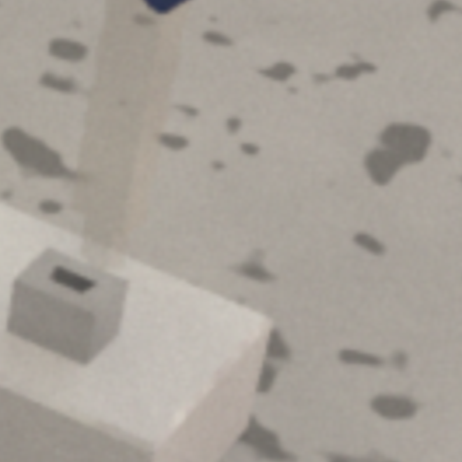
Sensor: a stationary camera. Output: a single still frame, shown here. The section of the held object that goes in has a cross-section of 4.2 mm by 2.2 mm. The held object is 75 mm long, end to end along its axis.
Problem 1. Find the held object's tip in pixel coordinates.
[99, 260]
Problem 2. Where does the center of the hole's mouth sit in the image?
[71, 280]
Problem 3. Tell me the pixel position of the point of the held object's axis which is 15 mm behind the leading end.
[124, 127]
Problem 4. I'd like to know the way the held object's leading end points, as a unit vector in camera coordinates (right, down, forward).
[-0.13, 0.71, 0.69]
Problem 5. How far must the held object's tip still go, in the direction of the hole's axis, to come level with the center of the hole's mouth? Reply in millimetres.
4 mm
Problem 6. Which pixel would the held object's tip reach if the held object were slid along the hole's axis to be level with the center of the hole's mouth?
[93, 294]
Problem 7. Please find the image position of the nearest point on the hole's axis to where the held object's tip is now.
[77, 246]
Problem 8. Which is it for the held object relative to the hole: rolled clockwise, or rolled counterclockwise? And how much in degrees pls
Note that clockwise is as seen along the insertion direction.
Hard to tell from this view: probably between 28° clockwise and 5° counterclockwise. A closer look or another angle would help.
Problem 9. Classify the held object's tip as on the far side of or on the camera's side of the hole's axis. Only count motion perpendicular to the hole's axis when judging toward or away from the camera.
camera's side
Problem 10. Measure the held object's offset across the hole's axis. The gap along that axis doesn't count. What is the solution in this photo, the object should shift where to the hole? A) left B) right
A
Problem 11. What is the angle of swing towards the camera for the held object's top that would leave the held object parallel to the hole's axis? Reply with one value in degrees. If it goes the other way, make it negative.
0
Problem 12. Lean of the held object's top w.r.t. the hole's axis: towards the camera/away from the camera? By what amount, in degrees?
0°
